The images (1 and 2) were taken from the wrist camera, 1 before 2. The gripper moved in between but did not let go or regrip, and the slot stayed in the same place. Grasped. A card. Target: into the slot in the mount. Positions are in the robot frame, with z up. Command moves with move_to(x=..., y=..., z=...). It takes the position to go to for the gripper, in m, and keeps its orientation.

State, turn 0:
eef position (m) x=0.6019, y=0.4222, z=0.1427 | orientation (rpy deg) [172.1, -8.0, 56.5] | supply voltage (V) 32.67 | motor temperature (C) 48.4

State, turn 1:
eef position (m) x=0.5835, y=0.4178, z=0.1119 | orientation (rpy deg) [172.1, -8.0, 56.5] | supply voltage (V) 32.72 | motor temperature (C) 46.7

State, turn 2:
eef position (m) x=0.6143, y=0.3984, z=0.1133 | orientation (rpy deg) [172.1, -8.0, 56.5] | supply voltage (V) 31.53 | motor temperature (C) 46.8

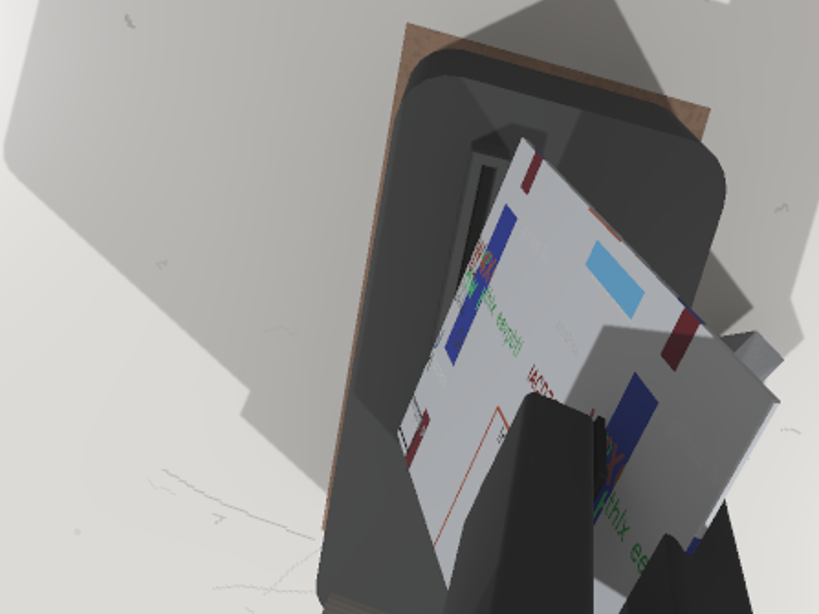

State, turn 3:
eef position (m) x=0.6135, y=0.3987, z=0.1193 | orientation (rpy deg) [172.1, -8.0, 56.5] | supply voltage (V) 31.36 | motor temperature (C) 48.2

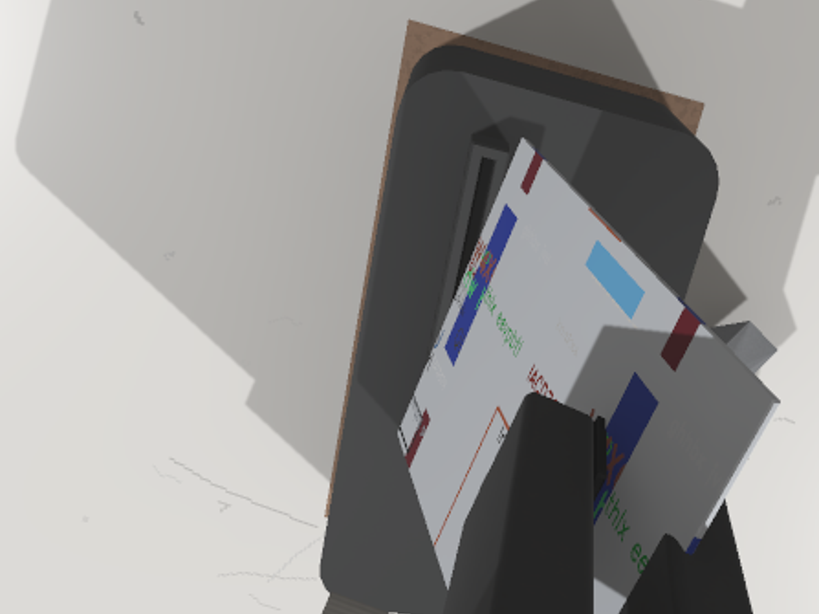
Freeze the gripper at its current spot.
move_to(x=0.6135, y=0.3987, z=0.1193)

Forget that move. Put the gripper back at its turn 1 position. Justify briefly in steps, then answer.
Now at x=0.6135, y=0.3987, z=0.1193
Move by x=-0.0300, y=0.0191, z=-0.0074
x: 0.6135 - 0.0300 = 0.5835
y: 0.3987 + 0.0191 = 0.4178
z: 0.1193 - 0.0074 = 0.1119
=> move_to(x=0.5835, y=0.4178, z=0.1119)
